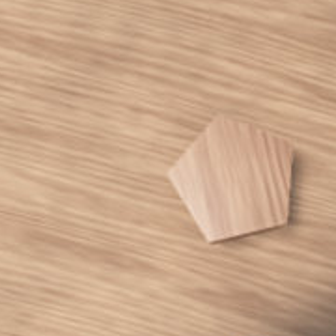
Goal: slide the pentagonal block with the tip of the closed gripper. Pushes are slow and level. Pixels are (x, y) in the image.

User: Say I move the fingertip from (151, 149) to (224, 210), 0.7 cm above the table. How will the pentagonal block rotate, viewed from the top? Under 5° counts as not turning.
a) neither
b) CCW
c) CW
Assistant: b
